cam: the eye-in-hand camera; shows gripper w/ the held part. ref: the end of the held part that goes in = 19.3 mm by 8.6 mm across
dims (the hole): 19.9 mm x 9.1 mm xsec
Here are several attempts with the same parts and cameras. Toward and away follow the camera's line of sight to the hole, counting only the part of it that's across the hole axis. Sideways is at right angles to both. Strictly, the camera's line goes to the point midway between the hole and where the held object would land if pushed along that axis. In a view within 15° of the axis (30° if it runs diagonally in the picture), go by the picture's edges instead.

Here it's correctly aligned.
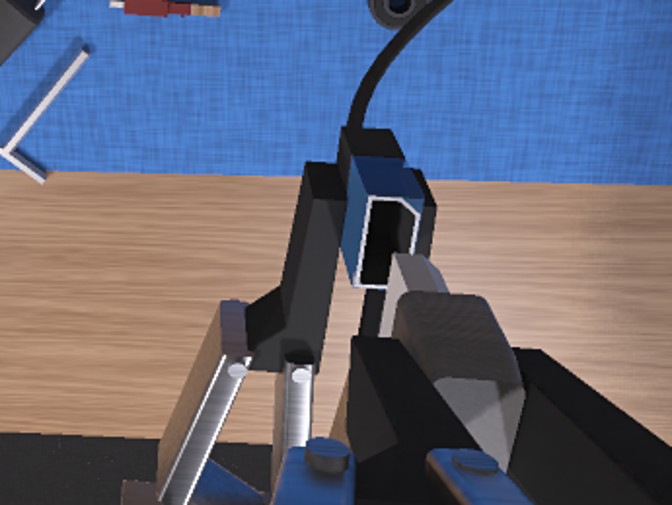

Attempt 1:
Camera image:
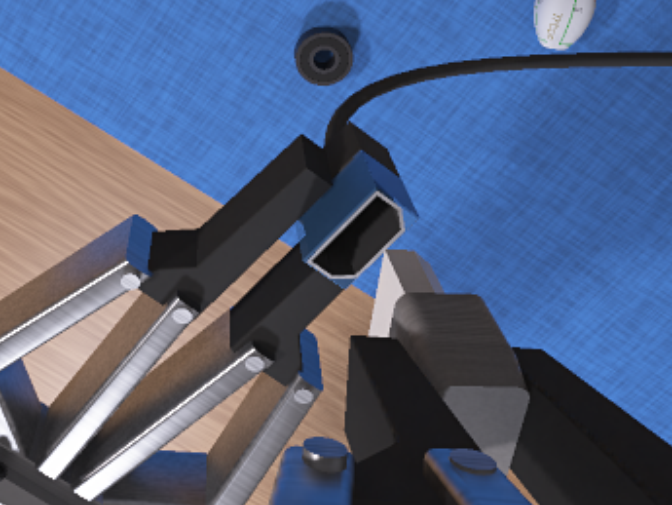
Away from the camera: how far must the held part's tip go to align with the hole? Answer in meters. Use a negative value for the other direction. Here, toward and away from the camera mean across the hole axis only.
0.0001

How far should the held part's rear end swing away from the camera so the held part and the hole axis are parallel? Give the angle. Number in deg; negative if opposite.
-4

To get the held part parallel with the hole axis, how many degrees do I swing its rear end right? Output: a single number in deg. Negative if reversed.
-3
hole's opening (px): (360, 240)
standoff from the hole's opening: 0.0190 m

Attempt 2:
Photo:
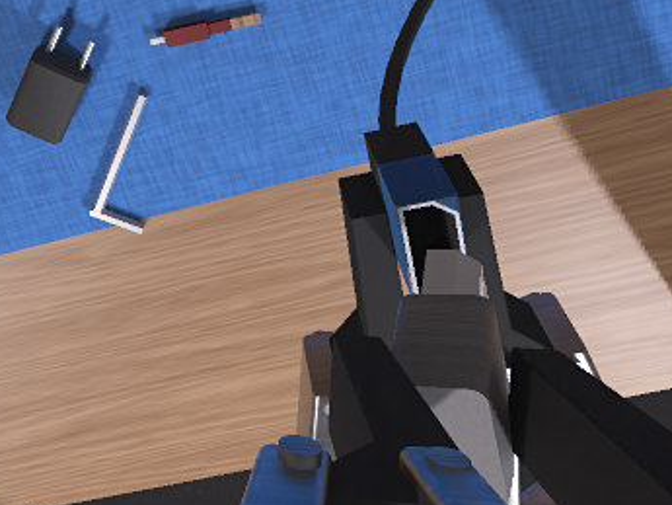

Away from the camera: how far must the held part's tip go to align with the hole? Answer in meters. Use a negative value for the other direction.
-0.0034

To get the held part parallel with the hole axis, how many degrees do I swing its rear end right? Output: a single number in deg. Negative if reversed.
19
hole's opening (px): (435, 250)
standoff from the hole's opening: 0.0093 m

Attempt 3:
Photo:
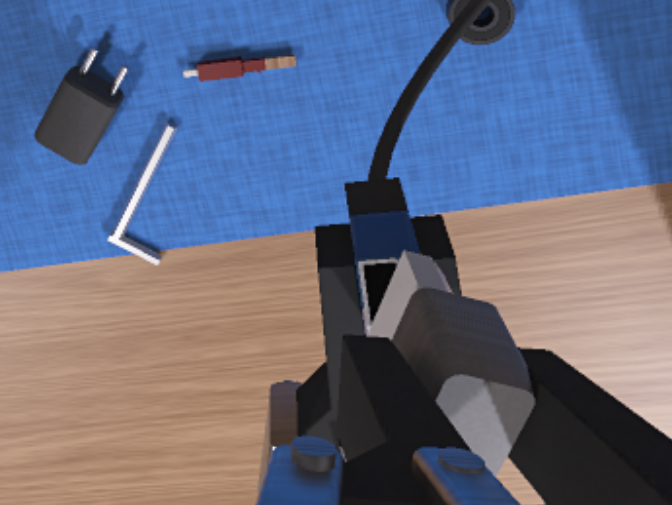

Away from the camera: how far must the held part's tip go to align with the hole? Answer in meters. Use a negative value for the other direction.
0.0024

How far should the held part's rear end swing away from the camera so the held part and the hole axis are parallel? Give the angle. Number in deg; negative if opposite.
-4

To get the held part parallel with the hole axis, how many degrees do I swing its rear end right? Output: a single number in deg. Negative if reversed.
-5
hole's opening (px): (394, 309)
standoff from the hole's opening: 0.0007 m
